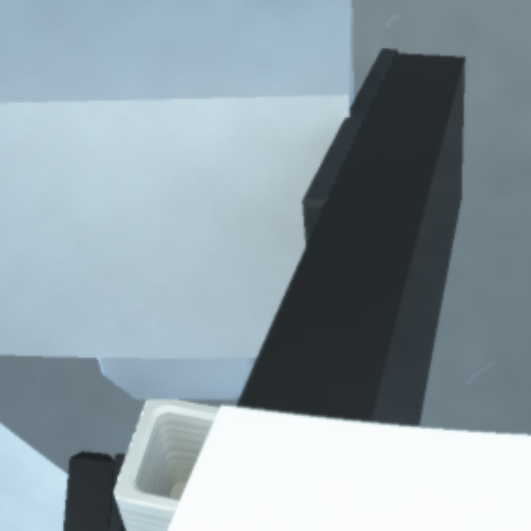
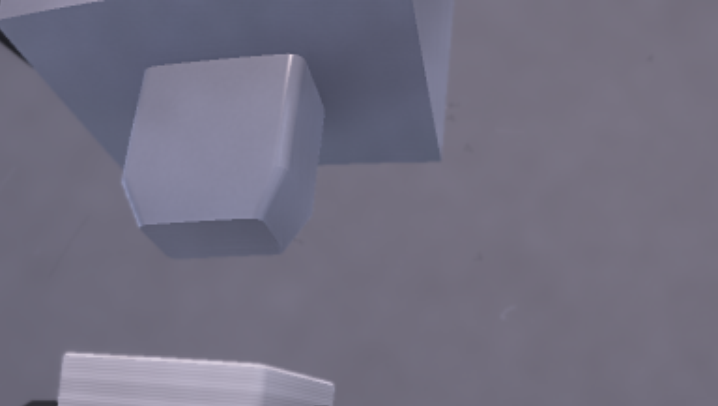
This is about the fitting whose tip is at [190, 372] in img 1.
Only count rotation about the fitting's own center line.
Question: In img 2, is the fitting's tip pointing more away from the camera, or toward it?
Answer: Toward

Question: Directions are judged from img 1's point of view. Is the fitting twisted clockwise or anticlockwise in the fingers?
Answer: Anticlockwise

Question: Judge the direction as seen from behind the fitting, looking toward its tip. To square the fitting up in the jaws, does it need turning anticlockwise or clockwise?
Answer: Clockwise

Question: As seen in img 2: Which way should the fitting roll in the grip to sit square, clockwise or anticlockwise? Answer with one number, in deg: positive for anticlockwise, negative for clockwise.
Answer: 12

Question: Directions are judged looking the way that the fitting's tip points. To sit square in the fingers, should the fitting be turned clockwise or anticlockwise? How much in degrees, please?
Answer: 12° clockwise
